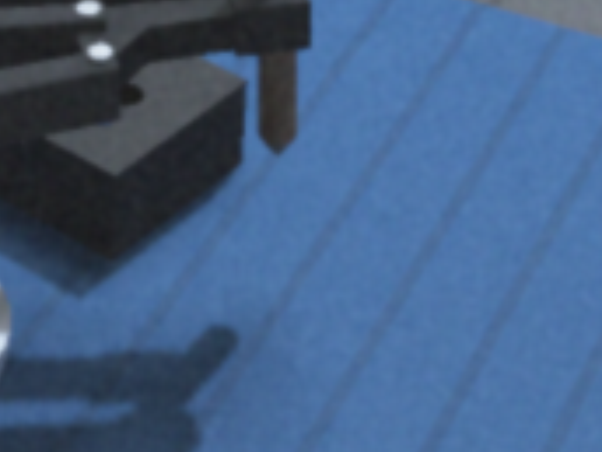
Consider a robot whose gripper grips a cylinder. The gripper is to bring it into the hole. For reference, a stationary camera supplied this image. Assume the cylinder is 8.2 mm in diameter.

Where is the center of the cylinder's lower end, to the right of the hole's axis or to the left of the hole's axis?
Right
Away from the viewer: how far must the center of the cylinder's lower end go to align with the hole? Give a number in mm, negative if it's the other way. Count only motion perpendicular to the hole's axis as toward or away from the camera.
+29.8
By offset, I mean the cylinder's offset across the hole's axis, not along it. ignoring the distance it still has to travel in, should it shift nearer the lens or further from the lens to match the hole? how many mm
further from the lens, 29.8 mm
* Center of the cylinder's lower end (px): (277, 152)
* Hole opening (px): (125, 94)
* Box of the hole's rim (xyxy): [105, 82, 145, 106]
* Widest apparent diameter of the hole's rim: 39 px
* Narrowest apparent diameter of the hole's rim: 23 px
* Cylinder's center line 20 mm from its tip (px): (277, 76)
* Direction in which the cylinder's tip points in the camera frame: [0.06, 0.87, 0.50]
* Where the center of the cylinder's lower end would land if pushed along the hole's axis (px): (274, 187)
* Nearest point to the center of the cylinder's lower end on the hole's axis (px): (126, 60)
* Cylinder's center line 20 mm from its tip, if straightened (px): (283, 75)
